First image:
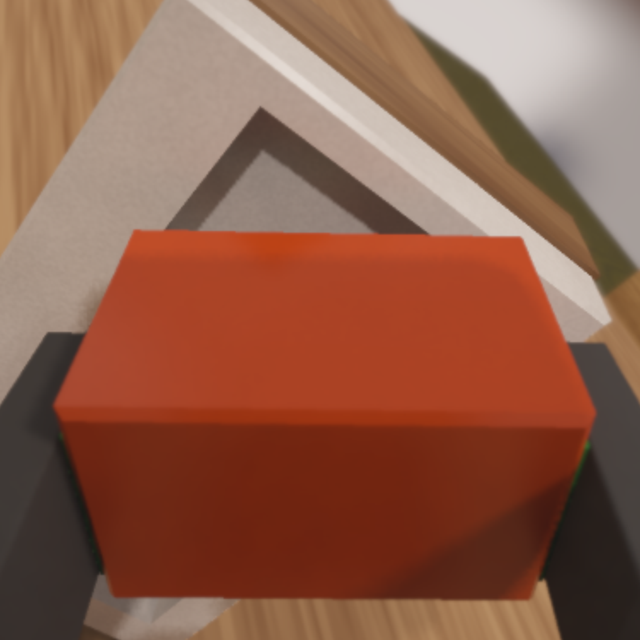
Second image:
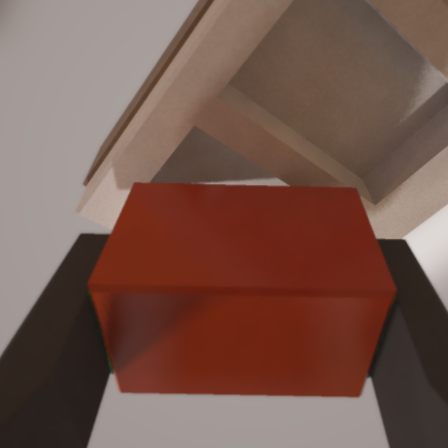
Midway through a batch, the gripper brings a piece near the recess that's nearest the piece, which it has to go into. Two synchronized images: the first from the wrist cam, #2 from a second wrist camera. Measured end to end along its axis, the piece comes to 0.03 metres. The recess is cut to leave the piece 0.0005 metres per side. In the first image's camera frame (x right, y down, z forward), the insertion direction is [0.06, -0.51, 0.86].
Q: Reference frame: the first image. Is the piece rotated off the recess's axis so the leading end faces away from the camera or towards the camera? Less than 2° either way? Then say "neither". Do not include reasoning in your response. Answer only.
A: towards
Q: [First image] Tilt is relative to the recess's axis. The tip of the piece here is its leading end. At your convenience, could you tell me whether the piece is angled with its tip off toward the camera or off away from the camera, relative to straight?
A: Toward
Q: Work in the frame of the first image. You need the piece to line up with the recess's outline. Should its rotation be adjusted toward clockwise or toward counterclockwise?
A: It should be adjusted toward clockwise.
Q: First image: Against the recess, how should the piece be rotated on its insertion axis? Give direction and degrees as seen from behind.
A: Clockwise 37°
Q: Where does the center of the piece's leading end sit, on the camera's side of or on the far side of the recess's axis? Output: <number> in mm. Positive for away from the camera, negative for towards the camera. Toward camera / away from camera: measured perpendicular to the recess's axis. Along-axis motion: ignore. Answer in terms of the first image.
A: 1.0
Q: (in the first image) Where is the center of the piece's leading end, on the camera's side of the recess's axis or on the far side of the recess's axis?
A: far side
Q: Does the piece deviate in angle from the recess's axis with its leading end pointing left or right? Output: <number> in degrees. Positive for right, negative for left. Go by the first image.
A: -4
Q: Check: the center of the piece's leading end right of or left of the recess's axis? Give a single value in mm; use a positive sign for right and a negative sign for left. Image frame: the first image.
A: -0.6
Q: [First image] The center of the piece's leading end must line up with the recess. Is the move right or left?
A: right
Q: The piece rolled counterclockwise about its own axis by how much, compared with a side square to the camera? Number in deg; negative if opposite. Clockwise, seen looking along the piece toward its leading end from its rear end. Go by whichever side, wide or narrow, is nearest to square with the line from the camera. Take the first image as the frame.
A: 0
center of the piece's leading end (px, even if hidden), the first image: (327, 322)
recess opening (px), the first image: (335, 290)
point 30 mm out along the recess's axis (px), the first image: (317, 457)
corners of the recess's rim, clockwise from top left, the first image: (260, 105), (535, 314), (392, 429), (135, 266)
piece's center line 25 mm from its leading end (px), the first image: (325, 480)
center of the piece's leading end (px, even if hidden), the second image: (244, 235)
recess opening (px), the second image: (240, 221)
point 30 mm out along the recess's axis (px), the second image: (246, 328)
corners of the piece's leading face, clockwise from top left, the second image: (139, 183), (350, 188), (332, 279), (154, 275)
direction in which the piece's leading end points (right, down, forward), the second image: [0.00, -0.54, 0.84]
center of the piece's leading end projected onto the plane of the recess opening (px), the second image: (243, 218)
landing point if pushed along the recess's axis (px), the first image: (330, 295)
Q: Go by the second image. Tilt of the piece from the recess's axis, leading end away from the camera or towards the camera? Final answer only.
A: away
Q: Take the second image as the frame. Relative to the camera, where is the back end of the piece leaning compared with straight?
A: Toward the camera
